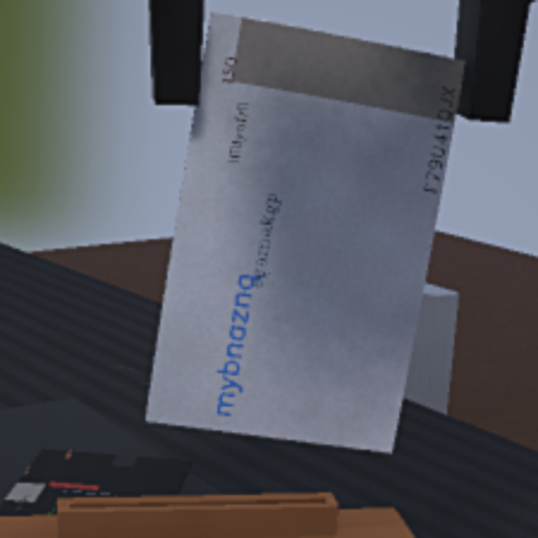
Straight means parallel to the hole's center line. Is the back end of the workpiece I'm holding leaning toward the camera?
No.

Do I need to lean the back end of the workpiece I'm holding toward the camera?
Yes.

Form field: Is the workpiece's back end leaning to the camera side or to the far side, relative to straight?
The back end leans 6.3° to the far side.

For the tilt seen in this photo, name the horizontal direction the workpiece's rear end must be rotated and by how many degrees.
Left, 6.7°

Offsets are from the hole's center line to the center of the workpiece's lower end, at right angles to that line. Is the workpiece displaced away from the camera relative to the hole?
Yes

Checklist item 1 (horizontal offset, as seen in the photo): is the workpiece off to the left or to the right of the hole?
Right
